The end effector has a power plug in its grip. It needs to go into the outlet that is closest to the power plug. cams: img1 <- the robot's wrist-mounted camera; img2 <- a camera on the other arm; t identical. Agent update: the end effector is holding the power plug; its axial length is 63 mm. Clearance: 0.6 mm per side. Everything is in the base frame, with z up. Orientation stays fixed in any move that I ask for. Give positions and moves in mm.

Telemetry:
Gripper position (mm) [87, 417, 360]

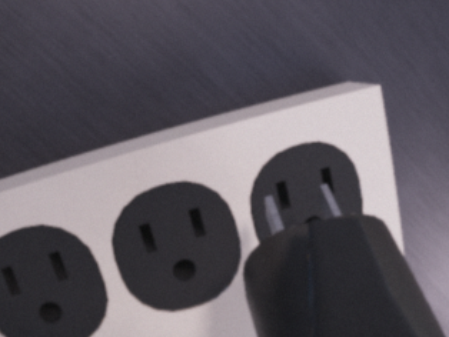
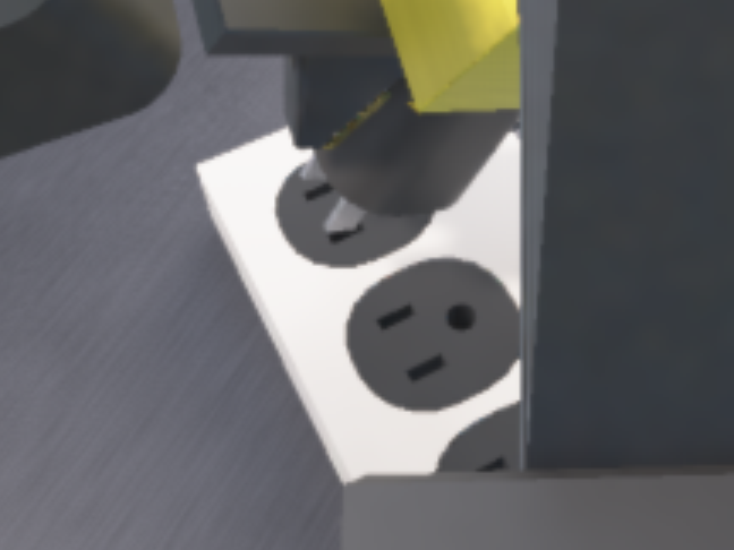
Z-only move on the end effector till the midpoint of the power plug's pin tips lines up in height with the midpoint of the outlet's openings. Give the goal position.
[87, 417, 347]
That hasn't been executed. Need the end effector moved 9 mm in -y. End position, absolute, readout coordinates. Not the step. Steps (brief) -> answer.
Now at [87, 417, 360]
Move by [0, -9, 0]
x: 87 + 0 = 87
y: 417 - 9 = 408
z: 360 + 0 = 360
=> [87, 408, 360]
